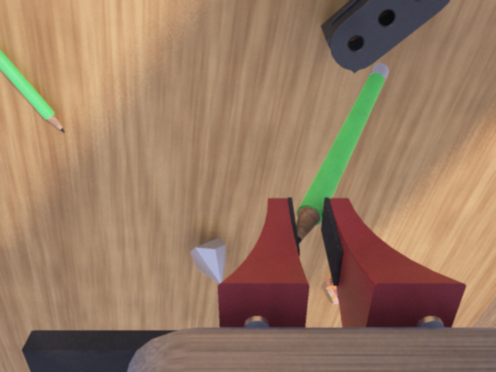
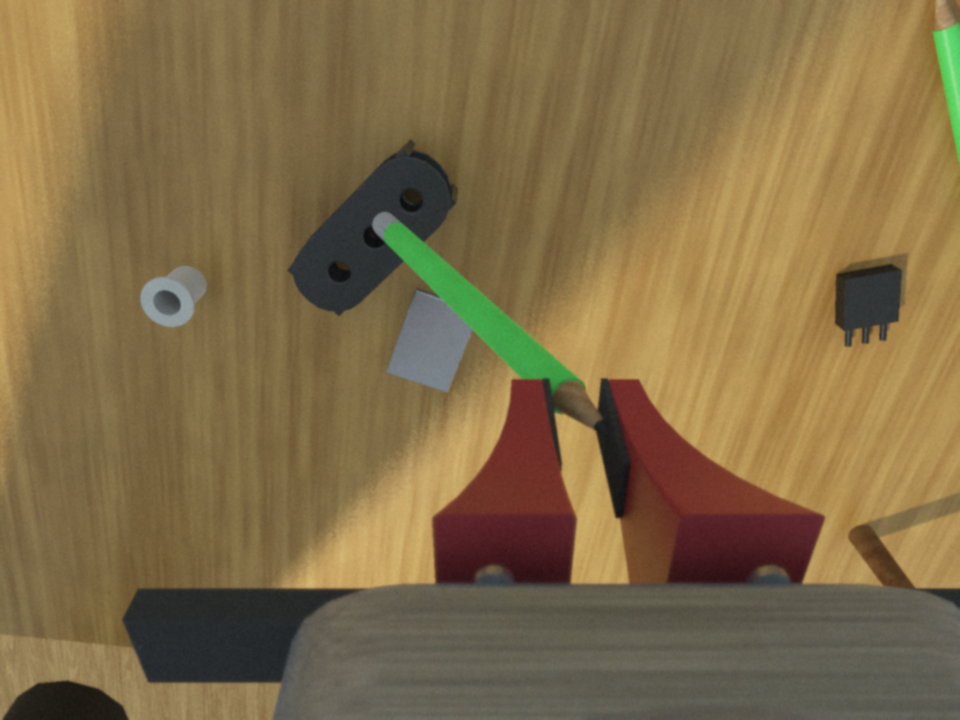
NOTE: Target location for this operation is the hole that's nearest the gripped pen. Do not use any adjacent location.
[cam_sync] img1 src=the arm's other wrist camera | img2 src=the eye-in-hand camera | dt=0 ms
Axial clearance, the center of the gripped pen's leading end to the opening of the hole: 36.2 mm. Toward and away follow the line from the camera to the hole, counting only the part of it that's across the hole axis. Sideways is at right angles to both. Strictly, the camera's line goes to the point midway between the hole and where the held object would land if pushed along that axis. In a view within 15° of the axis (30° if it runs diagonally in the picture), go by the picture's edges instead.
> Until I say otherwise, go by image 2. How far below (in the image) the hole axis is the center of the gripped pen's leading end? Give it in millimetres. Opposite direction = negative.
-1.0
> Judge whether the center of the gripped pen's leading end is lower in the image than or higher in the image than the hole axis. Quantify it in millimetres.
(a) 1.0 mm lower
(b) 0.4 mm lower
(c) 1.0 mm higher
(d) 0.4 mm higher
c
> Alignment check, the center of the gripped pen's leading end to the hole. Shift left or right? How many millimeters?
right, 6.6 mm
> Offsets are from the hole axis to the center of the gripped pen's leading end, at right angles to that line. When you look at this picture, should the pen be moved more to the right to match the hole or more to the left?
right
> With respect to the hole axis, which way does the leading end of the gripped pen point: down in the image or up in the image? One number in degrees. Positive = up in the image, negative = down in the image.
1
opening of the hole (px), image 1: (356, 43)
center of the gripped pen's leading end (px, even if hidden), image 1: (381, 70)
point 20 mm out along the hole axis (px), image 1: (363, 56)
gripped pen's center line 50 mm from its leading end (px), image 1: (361, 109)
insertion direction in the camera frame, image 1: [0.00, -0.62, 0.79]
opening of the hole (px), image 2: (411, 201)
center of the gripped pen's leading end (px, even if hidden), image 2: (383, 223)
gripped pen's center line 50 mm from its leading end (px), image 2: (431, 268)
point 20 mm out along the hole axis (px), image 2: (406, 214)
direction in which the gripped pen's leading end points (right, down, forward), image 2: [-0.40, -0.42, 0.81]
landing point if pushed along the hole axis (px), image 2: (394, 198)
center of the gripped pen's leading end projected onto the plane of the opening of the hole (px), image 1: (367, 45)
